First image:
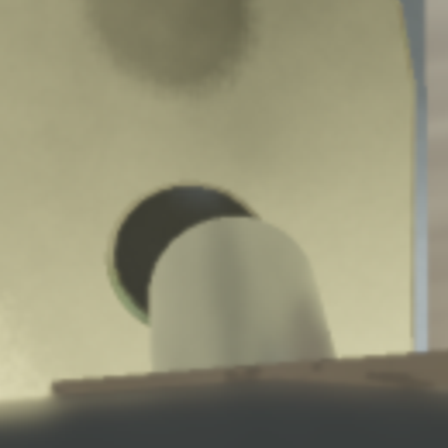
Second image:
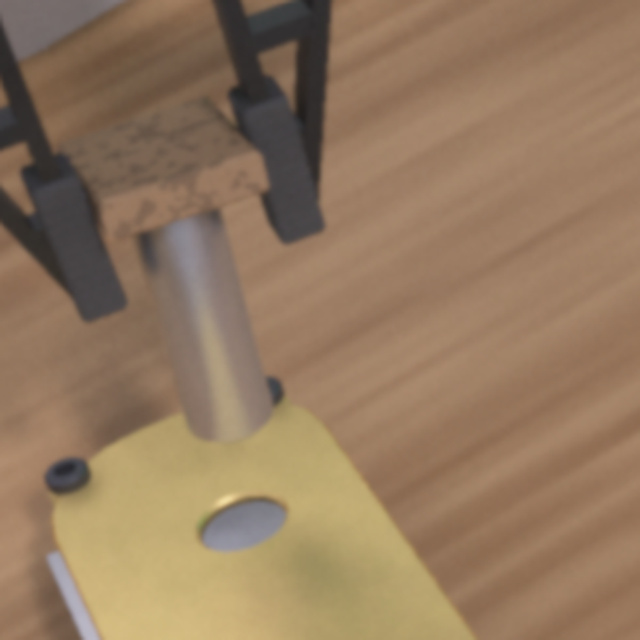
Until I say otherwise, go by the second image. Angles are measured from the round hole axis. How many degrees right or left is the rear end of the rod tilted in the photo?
4° right.
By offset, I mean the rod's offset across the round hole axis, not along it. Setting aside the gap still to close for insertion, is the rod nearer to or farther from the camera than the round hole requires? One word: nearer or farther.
farther
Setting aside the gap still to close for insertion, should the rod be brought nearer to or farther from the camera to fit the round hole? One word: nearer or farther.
nearer
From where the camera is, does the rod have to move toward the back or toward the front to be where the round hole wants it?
front
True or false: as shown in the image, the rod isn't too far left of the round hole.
True
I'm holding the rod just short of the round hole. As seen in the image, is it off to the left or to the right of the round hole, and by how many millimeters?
To the right, 3.3 mm
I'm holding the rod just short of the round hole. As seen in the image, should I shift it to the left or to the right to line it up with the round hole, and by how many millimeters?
To the left, 3.3 mm
